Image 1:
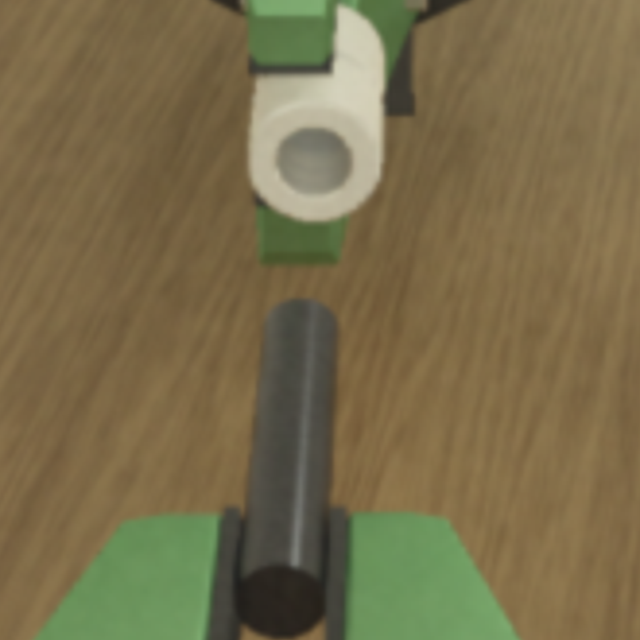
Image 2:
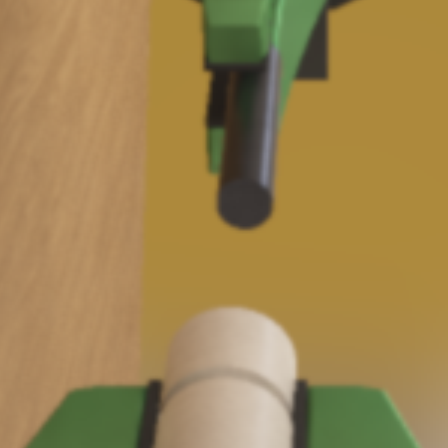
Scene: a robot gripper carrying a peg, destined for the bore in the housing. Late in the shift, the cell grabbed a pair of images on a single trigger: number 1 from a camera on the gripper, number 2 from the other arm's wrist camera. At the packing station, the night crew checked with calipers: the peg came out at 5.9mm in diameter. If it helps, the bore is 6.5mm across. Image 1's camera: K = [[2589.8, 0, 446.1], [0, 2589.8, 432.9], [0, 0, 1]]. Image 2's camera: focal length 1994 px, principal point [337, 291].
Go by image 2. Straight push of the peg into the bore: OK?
Yes. It's lined up and straight, so push it straight in.
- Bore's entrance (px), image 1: [314, 163]
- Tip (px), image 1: [301, 332]
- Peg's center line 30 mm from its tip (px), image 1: [284, 554]
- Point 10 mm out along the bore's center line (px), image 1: [310, 215]
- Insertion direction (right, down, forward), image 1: [-0.01, -0.52, 0.86]
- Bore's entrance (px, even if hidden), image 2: [231, 360]
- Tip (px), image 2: [244, 204]
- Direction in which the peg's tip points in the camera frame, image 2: [0.00, 0.50, -0.86]
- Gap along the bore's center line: 30 mm
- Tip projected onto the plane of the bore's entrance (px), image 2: [231, 360]
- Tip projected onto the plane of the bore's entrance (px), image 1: [314, 163]
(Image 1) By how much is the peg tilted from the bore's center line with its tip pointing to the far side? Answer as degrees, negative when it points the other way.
0
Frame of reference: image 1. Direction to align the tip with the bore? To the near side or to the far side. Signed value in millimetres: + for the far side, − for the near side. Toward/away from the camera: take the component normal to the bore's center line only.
0
